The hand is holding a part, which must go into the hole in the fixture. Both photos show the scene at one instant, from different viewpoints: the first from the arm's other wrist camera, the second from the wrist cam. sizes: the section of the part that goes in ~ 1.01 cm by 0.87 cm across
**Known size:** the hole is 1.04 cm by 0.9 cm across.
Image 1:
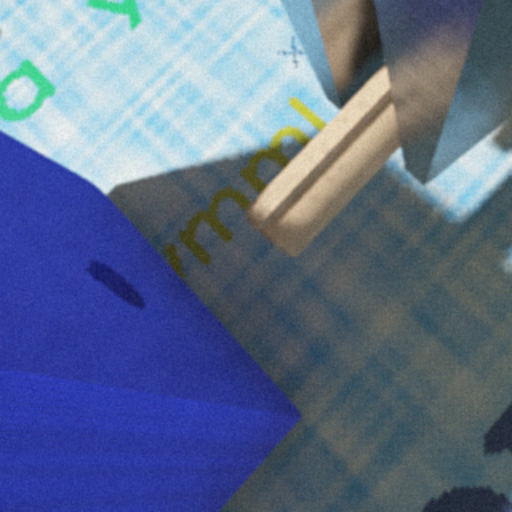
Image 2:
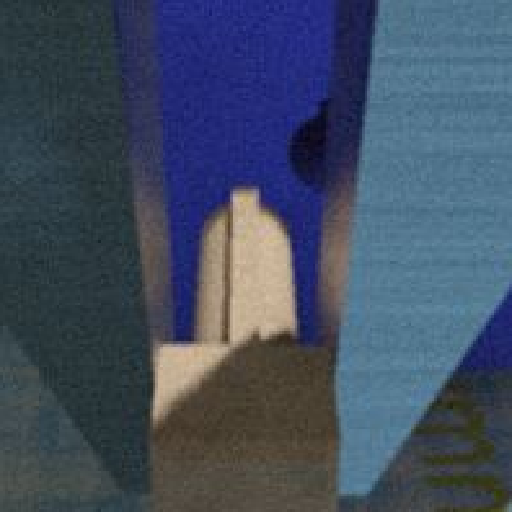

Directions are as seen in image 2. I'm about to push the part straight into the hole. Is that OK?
No. Tilt the part's rear end 4° away from the camera, pivoting on its tip. Shift the part 10 mm right. Then slide it straight in.

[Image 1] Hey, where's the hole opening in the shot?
[117, 284]

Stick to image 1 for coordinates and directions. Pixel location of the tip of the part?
[269, 234]

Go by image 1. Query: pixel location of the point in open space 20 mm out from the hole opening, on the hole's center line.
[231, 166]

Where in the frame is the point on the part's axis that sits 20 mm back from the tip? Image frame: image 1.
[379, 119]

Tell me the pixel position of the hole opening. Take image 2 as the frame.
[329, 152]

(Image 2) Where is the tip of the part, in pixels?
[245, 240]

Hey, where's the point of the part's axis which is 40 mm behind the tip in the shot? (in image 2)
[245, 466]

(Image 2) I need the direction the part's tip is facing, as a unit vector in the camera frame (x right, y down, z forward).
[0.00, -0.55, 0.84]

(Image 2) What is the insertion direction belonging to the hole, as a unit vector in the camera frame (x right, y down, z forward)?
[-0.04, -0.59, 0.80]

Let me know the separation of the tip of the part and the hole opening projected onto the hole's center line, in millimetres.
17 mm

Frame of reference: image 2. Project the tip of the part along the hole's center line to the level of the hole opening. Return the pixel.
[238, 170]

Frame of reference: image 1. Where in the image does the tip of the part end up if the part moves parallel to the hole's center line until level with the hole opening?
[171, 340]
